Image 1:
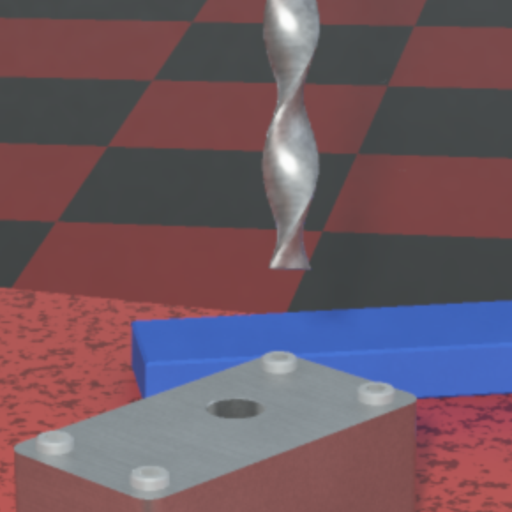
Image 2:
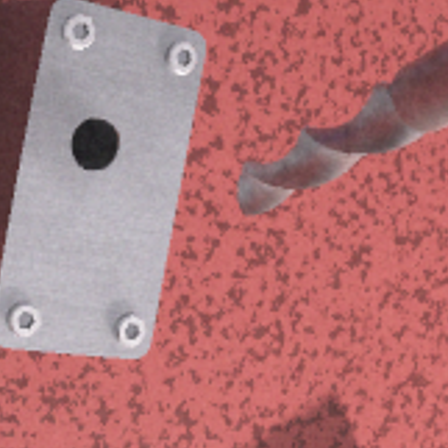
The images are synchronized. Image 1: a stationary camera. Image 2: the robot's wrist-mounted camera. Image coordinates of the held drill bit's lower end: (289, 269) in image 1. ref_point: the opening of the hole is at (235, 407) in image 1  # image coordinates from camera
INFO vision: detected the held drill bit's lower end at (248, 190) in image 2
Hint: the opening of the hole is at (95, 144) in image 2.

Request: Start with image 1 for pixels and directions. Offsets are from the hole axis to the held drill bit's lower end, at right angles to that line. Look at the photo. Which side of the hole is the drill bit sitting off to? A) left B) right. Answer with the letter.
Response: B

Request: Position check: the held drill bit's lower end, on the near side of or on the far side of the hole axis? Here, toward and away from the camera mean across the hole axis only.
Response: Near side

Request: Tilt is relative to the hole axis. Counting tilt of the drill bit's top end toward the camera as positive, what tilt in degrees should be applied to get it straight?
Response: 22°

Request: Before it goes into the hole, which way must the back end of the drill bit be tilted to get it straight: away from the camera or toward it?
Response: The back end must be tilted 22° toward the camera.

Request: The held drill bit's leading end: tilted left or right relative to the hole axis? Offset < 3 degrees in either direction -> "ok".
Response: ok

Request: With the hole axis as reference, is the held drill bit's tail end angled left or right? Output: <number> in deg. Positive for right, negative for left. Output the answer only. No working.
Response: +1

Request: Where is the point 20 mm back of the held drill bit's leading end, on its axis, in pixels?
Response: (290, 138)

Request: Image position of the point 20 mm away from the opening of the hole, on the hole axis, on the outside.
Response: (234, 289)

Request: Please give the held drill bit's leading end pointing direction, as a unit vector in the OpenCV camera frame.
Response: [-0.01, 1.00, -0.04]

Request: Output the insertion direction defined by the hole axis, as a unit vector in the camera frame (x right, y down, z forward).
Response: [0.05, 0.94, 0.33]

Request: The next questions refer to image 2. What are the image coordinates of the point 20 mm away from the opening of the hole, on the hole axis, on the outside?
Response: (152, 154)

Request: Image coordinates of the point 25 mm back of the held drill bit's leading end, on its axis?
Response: (315, 154)

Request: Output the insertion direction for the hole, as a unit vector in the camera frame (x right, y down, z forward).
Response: [-0.59, -0.05, 0.80]

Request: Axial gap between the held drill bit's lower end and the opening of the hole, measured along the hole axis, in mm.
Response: 27 mm

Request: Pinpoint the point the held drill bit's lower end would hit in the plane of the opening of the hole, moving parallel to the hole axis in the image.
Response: (162, 172)

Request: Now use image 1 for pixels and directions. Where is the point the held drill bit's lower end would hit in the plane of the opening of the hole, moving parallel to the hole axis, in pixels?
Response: (290, 434)
